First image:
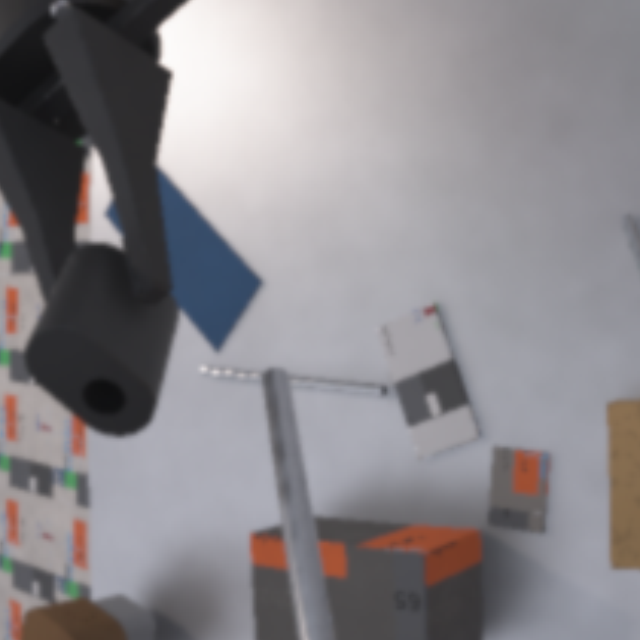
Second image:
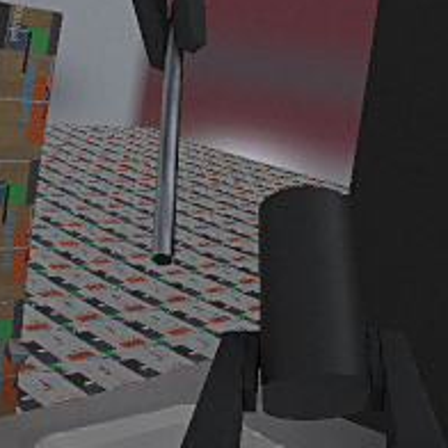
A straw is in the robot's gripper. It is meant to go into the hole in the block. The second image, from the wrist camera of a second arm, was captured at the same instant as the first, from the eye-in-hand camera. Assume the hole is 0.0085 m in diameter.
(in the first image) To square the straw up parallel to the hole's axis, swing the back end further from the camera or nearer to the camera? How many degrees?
nearer, 3 degrees
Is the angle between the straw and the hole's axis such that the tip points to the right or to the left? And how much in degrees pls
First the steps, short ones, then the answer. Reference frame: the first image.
Tip at (275, 377)
50 mm back along its center line: (309, 594)
If it were straight, that would be at (259, 577)
The difference has a component of 54.7 px to the right
At about 7.14 px/mm, that's 54.7 / 7.14 = 7.7 mm
Its back end leans asin(7.7 / 50) = 9° that way, so its tip points to the left
Answer: left, 9 degrees
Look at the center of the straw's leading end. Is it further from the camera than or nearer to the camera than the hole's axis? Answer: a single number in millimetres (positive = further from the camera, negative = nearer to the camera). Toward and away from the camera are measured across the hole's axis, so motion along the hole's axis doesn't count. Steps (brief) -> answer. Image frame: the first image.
The first image: tip at (275, 377), hole at (104, 397)
The second image: tip at (162, 259), hole at (304, 233)
Let g be the gap along the axis, d the offset away from the first image's camera, and s the offset to the right in the first image
s ≈ 30.0 mm
In the first image it looks -13.0 mm out along the axis: 0.61 g + 0.79 d - 0.1 s = -13.0
In the second image it looks -4.9 mm out along the axis: 0.88 g - 0.29 d - 0.39 s = -4.9
Solving: g = 2.8 mm, d = -14.8 mm
Answer: -14.8
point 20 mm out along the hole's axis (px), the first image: (82, 463)
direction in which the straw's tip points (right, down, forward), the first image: [-0.13, -0.41, 0.90]
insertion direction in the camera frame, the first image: [0.01, -0.33, 0.94]
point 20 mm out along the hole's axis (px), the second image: (299, 150)
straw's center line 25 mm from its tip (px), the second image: (166, 174)
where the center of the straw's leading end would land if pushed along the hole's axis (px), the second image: (161, 271)
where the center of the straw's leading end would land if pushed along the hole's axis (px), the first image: (276, 368)
